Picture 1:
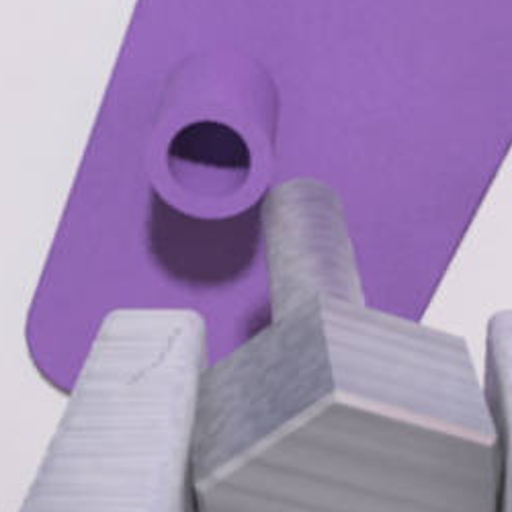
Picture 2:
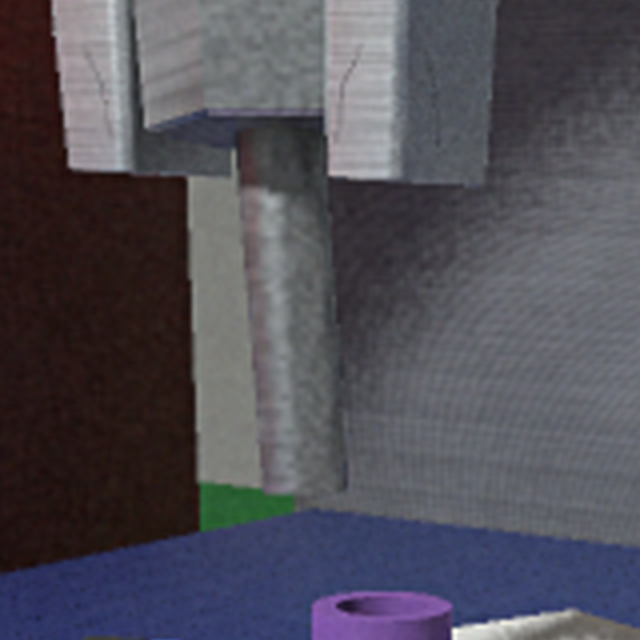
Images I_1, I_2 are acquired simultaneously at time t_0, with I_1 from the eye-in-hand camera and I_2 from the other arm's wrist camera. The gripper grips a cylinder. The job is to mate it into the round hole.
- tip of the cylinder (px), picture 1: [302, 215]
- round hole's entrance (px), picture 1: [208, 160]
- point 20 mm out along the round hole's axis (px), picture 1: [189, 250]
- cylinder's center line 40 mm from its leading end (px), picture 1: [348, 485]
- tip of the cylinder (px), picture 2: [306, 491]
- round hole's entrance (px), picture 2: [381, 605]
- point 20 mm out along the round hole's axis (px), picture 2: [379, 385]
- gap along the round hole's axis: 9.4 mm
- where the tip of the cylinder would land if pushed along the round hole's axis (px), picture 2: [308, 590]
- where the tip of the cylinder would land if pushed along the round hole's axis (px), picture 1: [304, 175]
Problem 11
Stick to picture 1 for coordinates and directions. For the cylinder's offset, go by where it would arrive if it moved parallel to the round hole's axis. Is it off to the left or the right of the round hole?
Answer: right
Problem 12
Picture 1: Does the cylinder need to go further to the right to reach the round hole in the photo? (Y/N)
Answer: N
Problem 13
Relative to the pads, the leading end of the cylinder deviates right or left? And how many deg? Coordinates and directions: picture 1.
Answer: left, 6°
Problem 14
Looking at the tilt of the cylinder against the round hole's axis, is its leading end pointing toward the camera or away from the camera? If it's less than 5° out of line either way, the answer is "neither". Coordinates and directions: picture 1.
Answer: neither
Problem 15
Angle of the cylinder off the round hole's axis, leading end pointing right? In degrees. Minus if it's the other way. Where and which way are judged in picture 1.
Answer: -6
